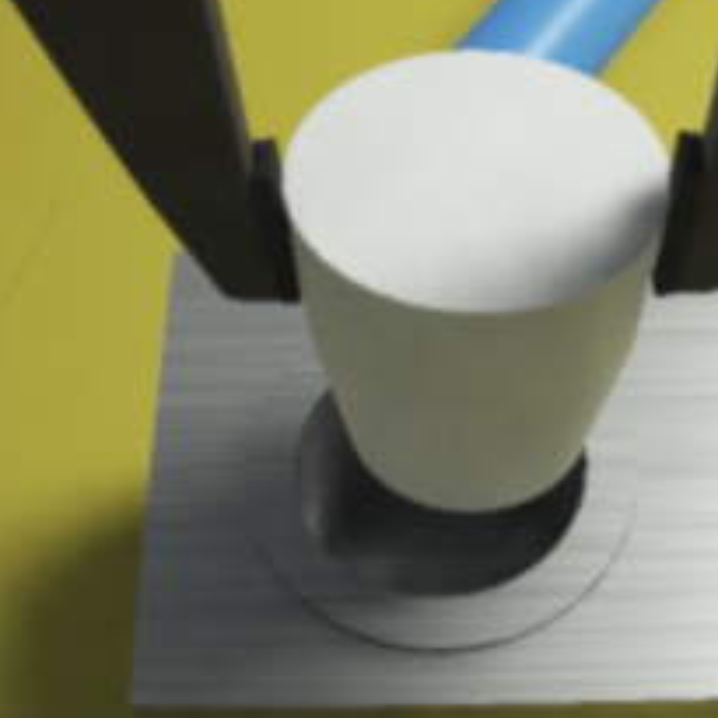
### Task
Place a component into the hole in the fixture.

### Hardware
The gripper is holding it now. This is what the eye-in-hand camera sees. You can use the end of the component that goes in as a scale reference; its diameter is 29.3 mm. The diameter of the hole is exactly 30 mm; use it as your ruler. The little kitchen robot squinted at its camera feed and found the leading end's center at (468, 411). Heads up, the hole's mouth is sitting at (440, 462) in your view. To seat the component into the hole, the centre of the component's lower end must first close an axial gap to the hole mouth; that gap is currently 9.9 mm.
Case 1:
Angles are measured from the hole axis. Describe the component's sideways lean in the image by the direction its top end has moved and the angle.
Right, 2°
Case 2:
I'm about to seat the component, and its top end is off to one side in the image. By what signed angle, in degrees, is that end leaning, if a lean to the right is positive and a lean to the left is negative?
2°
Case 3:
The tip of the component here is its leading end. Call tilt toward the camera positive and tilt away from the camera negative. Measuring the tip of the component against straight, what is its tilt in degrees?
+8°
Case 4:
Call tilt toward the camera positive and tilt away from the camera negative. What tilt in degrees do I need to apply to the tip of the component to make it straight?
-8°
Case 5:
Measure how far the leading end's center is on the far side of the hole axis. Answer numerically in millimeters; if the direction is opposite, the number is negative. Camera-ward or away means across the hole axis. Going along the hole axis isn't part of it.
0
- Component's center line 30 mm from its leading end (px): (477, 182)
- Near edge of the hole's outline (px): (444, 597)
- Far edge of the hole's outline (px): (437, 339)
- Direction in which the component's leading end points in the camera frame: [-0.05, 0.56, 0.83]
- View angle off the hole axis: 29 degrees
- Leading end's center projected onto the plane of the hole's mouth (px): (469, 461)
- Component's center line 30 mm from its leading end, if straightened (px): (466, 218)
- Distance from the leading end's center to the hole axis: 3 mm
